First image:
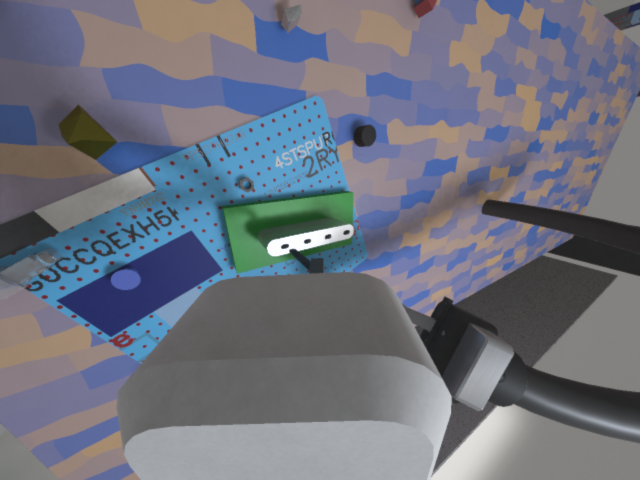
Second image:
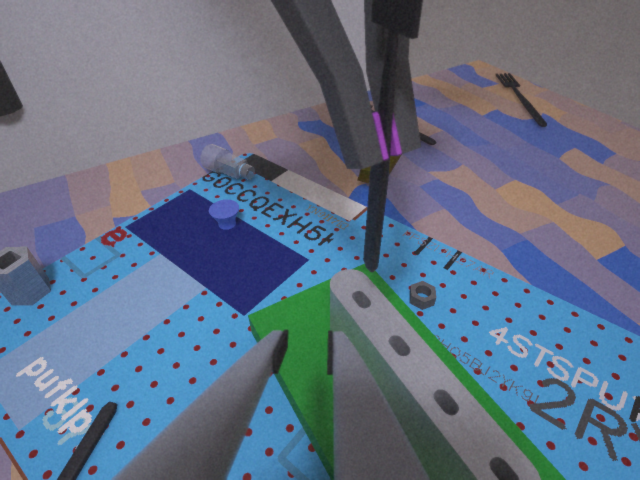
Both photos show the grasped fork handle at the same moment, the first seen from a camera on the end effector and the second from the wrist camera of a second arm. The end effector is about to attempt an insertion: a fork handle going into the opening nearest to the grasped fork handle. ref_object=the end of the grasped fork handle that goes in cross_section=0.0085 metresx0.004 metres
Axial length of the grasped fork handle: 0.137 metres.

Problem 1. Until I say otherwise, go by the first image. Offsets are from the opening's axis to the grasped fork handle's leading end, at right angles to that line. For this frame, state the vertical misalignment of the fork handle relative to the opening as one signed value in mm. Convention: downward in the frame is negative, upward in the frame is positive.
+3 mm
